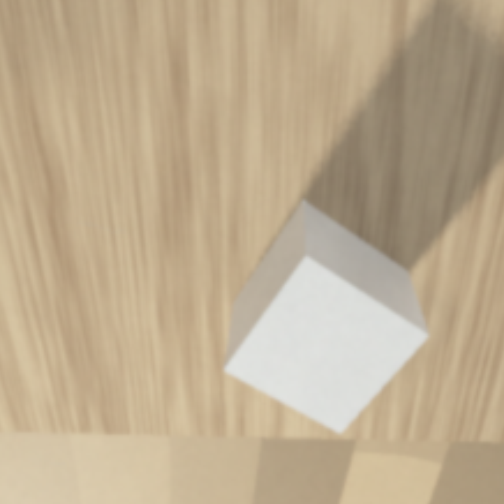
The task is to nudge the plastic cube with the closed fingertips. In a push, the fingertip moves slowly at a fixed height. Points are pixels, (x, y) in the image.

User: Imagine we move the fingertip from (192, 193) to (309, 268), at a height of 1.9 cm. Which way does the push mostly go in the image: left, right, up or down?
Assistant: right

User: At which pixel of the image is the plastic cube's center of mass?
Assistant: (321, 317)

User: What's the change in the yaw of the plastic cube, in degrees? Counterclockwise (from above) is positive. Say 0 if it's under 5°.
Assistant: -26
